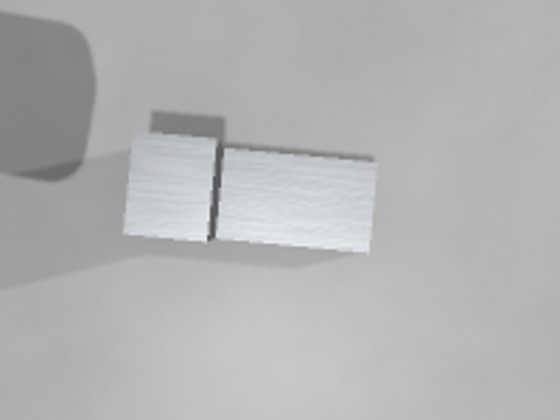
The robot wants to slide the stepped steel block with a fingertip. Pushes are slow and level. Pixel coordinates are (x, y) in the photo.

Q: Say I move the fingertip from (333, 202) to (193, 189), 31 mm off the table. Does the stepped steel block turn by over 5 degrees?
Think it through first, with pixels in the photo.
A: In the photo, it goes mostly left.
The center of mass is at (222, 193).
The push's line passes through the center of mass.
Pushing left, through the center of mass, slides it with almost no turn.
Answer: No
